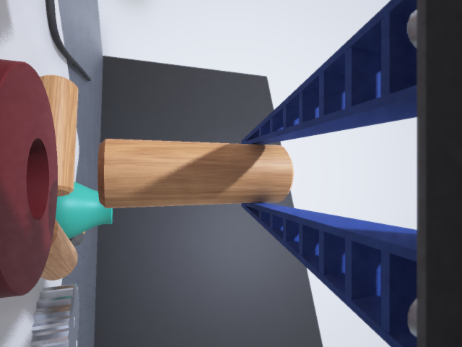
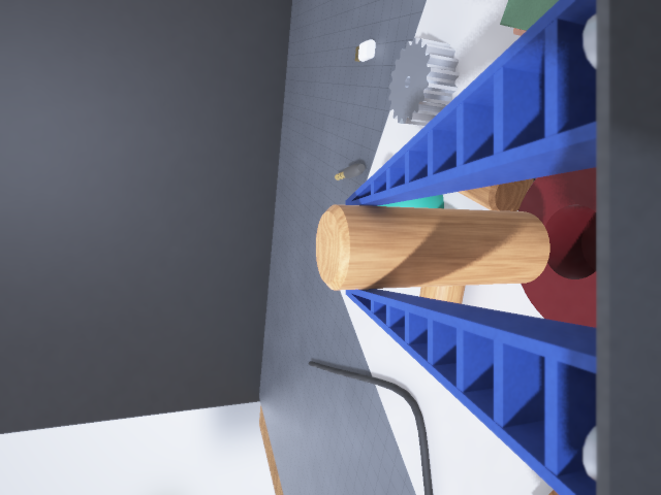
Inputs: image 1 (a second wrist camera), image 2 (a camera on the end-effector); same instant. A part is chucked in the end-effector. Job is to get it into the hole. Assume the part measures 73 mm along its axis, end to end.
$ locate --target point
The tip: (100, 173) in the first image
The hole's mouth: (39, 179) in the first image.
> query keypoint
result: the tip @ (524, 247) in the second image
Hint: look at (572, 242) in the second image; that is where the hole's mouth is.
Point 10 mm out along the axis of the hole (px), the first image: (73, 179)
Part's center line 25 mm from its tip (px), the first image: (170, 173)
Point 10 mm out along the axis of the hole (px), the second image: (551, 242)
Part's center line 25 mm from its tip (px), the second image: (465, 247)
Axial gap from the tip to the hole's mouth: 17.8 mm
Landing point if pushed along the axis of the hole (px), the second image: (562, 247)
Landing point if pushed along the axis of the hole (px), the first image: (42, 173)
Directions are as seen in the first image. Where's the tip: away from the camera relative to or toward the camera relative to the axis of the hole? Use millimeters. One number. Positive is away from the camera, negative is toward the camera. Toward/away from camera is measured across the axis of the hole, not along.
4.1
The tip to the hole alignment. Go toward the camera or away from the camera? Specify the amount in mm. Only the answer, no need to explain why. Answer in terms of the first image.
4.1 mm toward
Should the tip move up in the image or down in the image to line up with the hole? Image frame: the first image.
Down
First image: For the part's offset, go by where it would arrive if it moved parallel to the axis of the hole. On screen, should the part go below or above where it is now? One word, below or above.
below
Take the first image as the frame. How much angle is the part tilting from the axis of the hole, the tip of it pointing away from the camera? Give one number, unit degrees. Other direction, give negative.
0
